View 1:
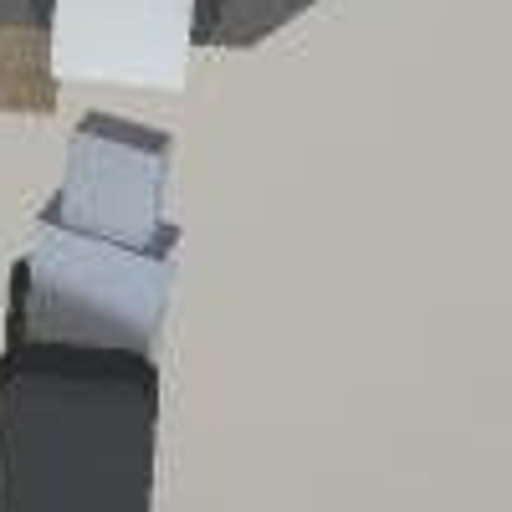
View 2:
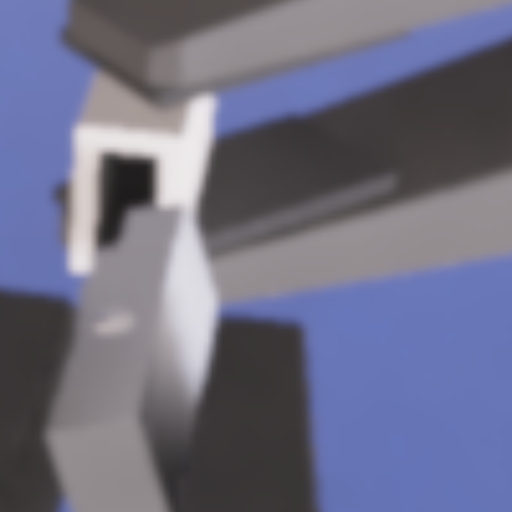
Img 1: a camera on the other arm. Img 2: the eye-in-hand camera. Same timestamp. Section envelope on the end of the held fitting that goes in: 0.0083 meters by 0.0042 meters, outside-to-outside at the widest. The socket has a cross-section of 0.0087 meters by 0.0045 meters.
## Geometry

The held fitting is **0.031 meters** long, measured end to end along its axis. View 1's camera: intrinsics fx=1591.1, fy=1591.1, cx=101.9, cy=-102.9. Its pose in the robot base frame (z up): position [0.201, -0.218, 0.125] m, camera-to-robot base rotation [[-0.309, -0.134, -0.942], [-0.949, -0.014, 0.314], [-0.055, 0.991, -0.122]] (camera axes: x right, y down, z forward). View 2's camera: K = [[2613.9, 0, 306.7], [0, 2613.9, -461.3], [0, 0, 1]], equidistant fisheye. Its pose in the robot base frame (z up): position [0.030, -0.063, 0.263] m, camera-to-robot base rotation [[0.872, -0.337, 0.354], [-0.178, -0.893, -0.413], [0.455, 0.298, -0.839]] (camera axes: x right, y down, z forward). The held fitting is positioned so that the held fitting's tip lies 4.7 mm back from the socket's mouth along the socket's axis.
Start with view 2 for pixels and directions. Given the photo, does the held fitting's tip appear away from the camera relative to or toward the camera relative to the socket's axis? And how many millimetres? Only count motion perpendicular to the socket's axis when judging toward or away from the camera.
away, 0.3 mm
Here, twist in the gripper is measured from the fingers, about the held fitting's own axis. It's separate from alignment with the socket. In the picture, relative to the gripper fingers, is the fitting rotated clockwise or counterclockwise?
It's rotated counterclockwise.
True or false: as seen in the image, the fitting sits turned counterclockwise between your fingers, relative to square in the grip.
True
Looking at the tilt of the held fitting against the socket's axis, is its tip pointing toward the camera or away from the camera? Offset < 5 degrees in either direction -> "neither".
neither
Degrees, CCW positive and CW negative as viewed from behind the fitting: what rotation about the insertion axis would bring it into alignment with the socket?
-18°
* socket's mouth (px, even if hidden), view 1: (118, 62)
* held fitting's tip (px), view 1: (123, 131)
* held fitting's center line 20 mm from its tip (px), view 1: (96, 315)
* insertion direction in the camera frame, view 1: [0.08, -0.91, -0.41]
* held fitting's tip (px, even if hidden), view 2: (172, 256)
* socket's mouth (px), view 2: (126, 205)
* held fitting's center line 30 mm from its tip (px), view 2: (120, 494)
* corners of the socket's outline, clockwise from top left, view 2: (96, 147), (162, 154), (156, 262), (92, 255)
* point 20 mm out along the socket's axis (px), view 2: (84, 356)
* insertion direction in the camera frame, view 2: [0.07, -0.24, 0.97]
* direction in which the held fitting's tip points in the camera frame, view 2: [0.05, -0.21, 0.98]
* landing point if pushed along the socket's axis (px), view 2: (180, 223)
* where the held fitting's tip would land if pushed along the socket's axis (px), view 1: (127, 85)
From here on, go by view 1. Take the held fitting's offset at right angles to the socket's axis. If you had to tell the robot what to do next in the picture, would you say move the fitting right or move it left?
I'd say move it left.
